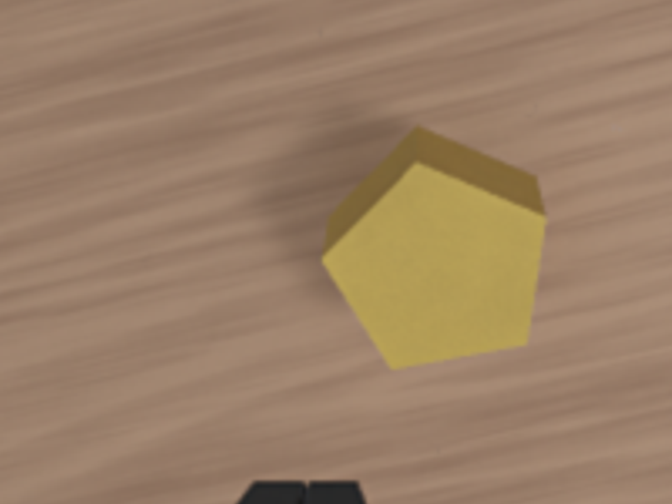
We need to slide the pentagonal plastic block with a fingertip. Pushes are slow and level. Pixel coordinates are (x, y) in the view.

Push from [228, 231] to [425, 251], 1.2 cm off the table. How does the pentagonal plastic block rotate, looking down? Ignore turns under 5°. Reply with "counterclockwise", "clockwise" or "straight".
straight
